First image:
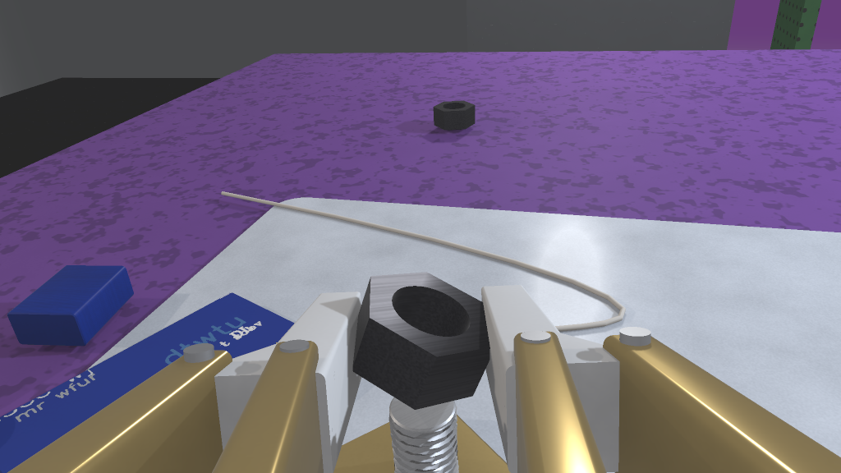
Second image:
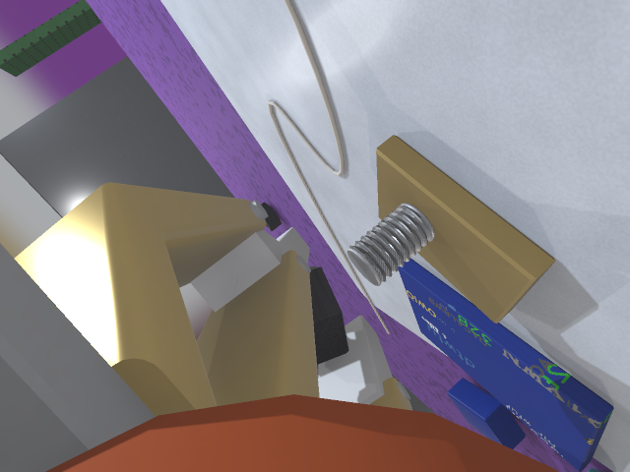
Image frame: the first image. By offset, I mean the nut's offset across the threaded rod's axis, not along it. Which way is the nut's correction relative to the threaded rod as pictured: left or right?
Right
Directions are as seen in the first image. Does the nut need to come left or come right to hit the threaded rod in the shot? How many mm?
Right, 2 mm
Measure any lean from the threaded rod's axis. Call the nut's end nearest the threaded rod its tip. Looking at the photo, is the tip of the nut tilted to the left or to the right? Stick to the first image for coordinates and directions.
To the left.
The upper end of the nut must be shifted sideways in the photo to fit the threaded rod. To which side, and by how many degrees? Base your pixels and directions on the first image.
Left, 21°
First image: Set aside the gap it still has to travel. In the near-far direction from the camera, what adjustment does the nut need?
Move it farther from the camera.
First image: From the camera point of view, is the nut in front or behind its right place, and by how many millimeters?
In front, 4 mm
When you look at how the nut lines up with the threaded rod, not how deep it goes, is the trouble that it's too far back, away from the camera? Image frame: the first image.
No
